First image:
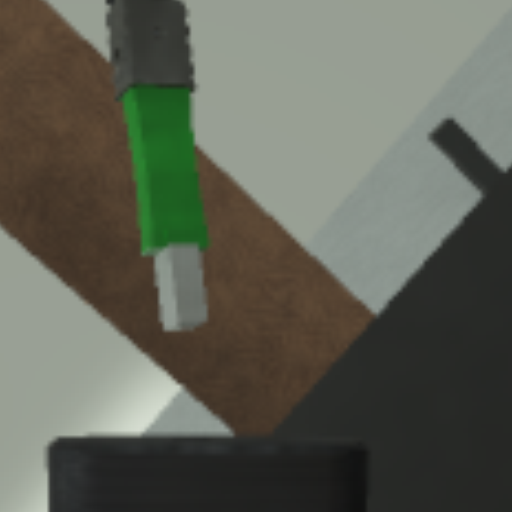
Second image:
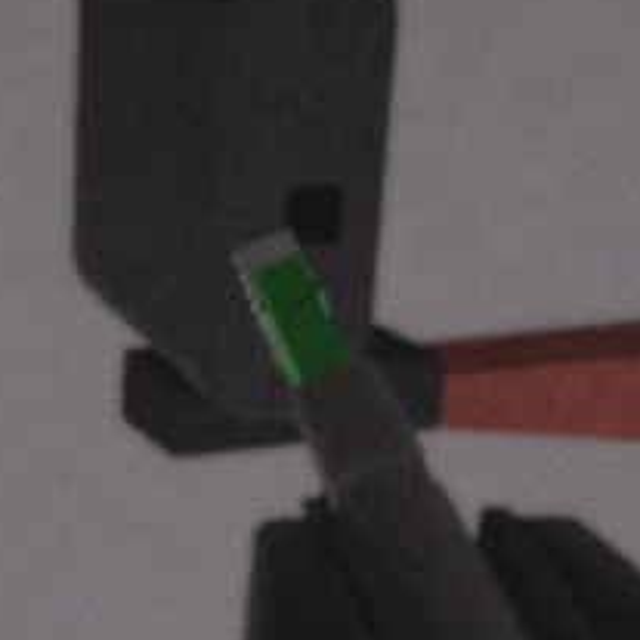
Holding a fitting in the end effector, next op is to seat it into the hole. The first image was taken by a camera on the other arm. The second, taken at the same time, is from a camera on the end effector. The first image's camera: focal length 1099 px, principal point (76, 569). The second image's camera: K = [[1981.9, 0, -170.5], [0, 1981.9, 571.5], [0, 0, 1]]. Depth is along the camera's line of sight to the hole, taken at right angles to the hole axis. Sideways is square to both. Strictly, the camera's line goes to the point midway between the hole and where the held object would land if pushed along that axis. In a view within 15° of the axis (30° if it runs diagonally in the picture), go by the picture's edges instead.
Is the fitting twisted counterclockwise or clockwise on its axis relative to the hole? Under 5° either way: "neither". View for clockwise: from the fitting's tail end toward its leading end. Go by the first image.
counterclockwise
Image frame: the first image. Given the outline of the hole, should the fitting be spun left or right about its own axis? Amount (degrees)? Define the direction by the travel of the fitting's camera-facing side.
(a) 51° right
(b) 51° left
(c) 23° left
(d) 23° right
c
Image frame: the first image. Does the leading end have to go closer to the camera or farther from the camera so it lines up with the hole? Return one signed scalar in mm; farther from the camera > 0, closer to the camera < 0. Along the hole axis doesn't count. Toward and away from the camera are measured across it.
-9
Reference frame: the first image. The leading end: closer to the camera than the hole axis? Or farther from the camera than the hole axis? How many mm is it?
9 mm farther
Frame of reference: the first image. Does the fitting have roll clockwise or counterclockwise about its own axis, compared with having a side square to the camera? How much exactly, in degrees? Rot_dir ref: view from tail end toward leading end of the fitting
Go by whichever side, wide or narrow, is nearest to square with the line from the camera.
Unclear from this view: probably between 0° and 61° counterclockwise. A closer look or another angle would help.
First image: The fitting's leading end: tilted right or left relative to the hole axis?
right
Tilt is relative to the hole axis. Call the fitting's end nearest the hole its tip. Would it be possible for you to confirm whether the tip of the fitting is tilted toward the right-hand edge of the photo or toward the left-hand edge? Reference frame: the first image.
It is tilted toward the right-hand edge.
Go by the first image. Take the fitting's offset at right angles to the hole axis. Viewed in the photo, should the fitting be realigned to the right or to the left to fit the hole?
Right
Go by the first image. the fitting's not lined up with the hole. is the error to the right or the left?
to the left
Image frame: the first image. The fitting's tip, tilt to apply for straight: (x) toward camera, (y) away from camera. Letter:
y
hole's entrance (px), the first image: (191, 440)
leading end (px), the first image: (185, 326)
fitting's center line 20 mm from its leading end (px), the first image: (165, 165)
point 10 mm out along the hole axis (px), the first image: (192, 354)
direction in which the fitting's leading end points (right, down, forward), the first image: [0.13, 0.99, 0.01]
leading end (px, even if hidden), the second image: (268, 262)
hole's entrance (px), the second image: (313, 215)
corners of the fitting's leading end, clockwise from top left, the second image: (236, 249), (285, 230), (300, 275), (251, 293)
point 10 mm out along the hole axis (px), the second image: (365, 244)
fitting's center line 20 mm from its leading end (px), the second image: (323, 377)
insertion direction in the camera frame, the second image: [-0.16, -0.37, 0.91]
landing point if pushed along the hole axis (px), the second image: (205, 222)
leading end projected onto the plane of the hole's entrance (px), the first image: (183, 435)
